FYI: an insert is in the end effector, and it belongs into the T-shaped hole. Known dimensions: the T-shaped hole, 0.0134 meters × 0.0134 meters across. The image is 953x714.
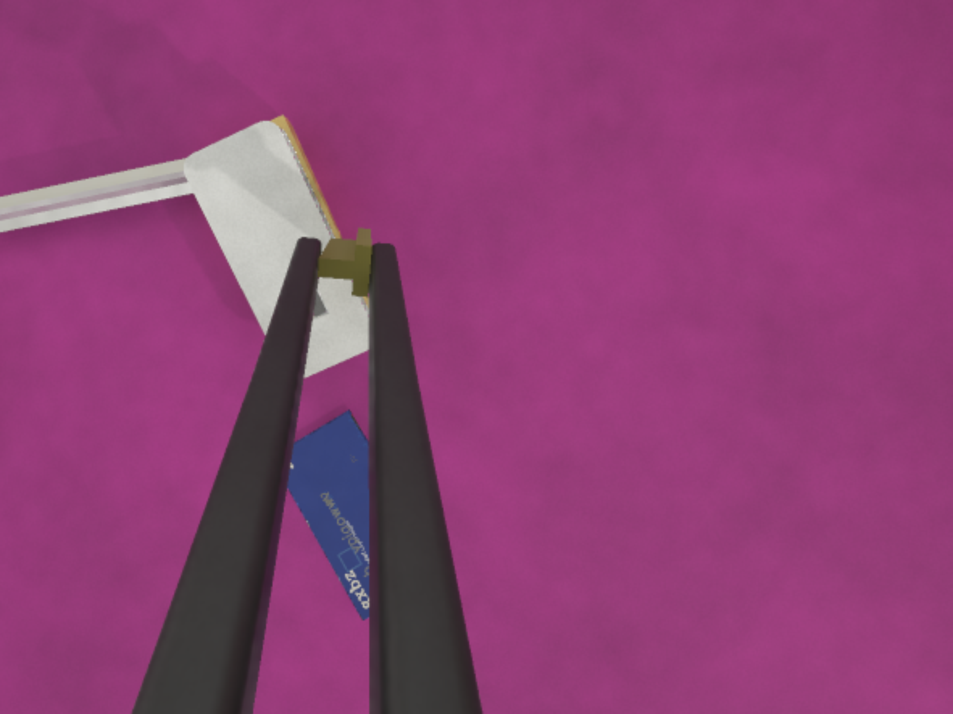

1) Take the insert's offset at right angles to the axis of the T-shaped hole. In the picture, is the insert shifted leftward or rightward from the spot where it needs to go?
It's shifted rightward.
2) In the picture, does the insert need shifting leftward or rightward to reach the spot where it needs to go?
It needs shifting leftward.
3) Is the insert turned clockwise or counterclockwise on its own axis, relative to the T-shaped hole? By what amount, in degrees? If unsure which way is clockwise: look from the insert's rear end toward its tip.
29° clockwise
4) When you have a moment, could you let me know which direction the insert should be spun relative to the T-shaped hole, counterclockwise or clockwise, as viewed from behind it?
Counterclockwise
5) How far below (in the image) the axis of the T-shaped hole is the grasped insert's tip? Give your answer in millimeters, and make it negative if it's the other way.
-19.0
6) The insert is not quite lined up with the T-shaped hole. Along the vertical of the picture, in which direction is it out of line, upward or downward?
Upward
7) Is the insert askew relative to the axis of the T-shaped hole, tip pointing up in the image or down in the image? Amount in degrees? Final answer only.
0°
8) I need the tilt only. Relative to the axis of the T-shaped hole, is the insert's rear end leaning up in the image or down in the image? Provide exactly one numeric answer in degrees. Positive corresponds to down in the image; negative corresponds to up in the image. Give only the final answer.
0
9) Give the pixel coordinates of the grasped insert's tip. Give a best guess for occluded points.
(349, 246)
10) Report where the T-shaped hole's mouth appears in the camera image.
(300, 302)
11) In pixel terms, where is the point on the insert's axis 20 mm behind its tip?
(347, 255)
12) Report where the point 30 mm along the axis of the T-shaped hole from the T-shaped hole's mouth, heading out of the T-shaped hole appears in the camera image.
(289, 326)
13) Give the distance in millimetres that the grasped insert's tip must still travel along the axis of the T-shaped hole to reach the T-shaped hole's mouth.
Hard to tell when looking along the axis: probably 0 to 13 mm. A side view would settle it.
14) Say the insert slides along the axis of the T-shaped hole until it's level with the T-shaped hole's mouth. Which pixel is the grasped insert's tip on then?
(349, 246)
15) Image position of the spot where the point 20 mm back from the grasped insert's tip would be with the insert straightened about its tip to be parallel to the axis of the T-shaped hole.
(348, 254)
